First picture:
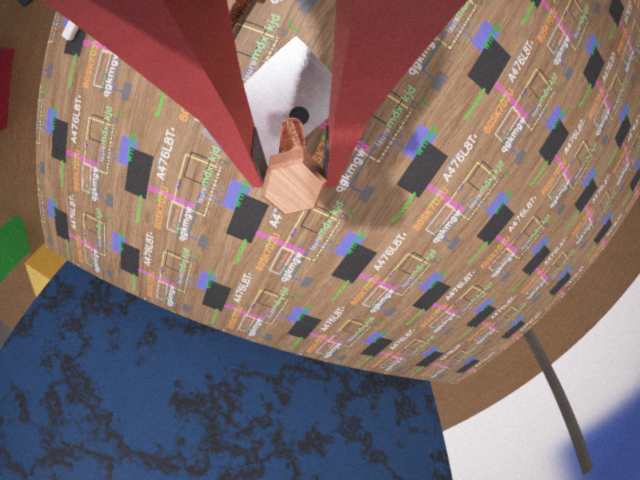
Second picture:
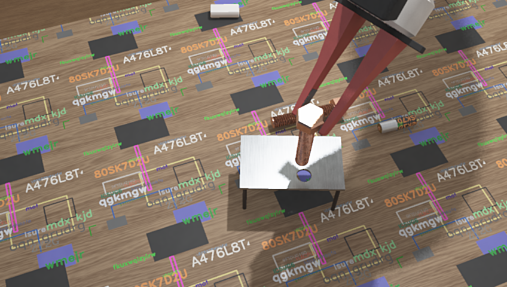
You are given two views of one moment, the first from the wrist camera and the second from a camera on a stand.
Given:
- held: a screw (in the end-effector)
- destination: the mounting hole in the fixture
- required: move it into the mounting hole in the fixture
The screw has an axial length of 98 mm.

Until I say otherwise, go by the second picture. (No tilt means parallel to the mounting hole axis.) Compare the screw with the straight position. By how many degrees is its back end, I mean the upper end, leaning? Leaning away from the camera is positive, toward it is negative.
-6.3°
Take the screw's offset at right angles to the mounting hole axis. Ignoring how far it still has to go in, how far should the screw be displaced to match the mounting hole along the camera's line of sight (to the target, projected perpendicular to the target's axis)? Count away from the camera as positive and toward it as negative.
+1.4 mm
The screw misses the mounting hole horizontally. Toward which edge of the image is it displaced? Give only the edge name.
left
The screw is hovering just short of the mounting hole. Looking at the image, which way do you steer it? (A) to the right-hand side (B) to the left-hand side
A
